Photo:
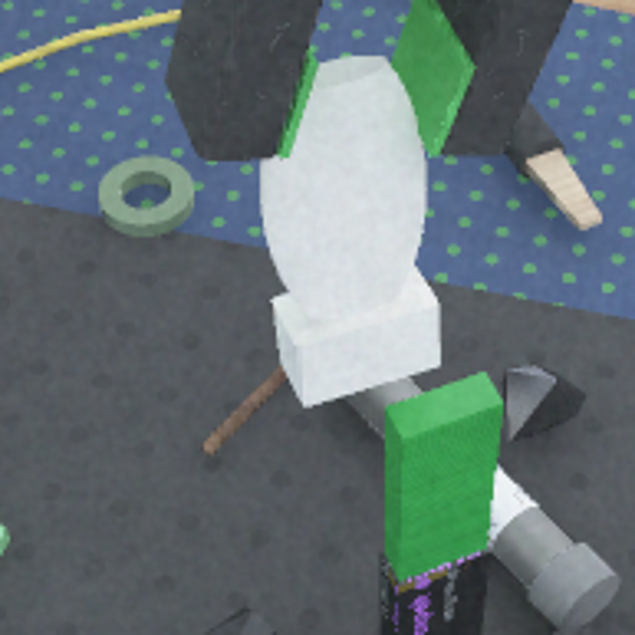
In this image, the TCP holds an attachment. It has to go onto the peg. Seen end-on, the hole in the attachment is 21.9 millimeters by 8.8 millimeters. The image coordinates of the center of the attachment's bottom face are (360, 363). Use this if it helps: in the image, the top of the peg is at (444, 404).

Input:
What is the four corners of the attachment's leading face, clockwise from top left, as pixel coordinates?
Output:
(279, 359), (413, 319), (442, 366), (304, 409)
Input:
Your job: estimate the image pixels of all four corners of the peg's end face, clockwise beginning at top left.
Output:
(385, 406), (484, 371), (503, 402), (402, 439)
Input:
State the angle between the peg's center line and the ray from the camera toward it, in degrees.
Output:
37°
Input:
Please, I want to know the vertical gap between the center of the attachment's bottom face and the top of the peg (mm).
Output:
7.0 mm
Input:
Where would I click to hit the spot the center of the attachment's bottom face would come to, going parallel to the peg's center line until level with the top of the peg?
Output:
(360, 385)
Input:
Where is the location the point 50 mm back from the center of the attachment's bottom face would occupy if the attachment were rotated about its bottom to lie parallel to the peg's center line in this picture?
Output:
(357, 173)
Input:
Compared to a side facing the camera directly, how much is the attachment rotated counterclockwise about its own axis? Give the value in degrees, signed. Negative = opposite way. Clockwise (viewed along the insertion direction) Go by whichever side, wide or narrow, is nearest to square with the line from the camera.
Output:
17
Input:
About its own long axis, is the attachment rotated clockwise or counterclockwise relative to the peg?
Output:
clockwise
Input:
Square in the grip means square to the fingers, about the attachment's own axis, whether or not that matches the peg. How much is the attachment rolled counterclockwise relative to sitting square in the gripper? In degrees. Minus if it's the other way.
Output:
-3
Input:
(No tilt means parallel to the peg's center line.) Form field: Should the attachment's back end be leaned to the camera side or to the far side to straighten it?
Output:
The back end should be leaned 9° to the camera side.
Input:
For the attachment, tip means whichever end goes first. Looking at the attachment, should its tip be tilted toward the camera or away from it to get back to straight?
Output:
away
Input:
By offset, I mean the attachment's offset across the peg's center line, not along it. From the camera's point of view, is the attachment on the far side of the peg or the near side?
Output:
The far side
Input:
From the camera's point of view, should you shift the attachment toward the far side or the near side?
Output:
The near side
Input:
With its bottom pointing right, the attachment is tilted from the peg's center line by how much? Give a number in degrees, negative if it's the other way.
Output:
4
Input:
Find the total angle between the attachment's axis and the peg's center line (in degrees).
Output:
10°
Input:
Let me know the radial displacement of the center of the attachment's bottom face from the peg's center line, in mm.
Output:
16.9 mm
